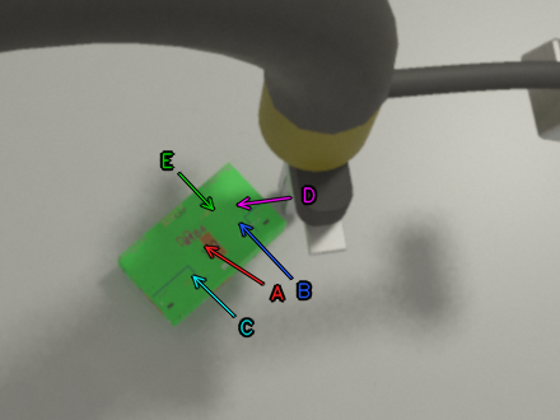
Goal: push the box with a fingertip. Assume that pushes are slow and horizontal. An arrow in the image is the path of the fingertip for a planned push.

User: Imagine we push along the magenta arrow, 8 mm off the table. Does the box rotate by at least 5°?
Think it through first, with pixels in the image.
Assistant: The push goes from (290, 197) to (238, 204).
In the image, it goes mostly left.
The center of mass is at (201, 244).
The push's line passes above the center of mass.
Pushing left, above the center of mass, turns it counterclockwise.
Answer: Yes.
